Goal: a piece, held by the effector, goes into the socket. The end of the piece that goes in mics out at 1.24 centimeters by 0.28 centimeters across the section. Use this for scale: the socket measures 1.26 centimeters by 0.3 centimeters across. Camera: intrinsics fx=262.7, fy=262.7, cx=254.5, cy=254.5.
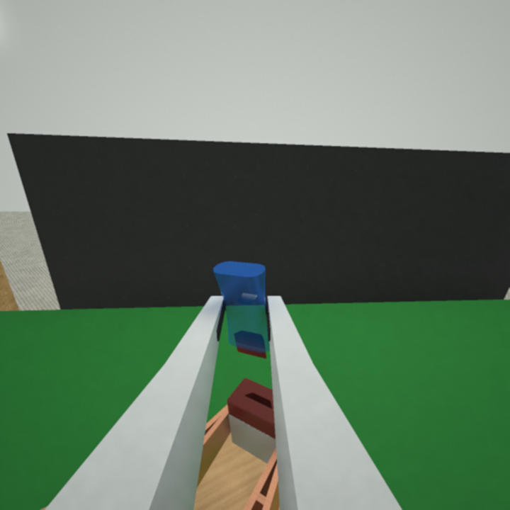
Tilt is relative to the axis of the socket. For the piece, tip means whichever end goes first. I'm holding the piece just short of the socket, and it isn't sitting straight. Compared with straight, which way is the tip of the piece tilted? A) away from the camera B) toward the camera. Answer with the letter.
A
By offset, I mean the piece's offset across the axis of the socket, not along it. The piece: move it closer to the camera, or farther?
Closer
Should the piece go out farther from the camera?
No
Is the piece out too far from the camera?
Yes
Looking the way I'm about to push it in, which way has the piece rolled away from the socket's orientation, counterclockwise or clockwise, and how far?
Counterclockwise, 7°.
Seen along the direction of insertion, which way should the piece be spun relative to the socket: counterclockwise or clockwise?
It should be spun clockwise.
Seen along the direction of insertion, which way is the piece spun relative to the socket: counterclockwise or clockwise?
It's spun counterclockwise.
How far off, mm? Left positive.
1.3 mm
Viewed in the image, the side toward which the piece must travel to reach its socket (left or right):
Right
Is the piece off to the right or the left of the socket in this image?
The left
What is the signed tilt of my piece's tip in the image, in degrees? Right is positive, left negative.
4°
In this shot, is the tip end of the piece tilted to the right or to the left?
It's tilted to the right.
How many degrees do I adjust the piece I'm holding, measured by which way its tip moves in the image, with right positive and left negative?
-4°
